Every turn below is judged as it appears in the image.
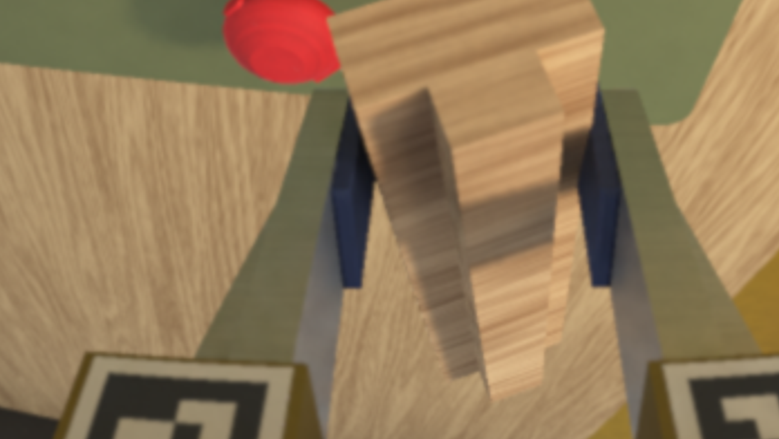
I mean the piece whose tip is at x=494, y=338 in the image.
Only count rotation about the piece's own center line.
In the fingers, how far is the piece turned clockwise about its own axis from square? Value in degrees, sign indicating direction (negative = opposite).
-19
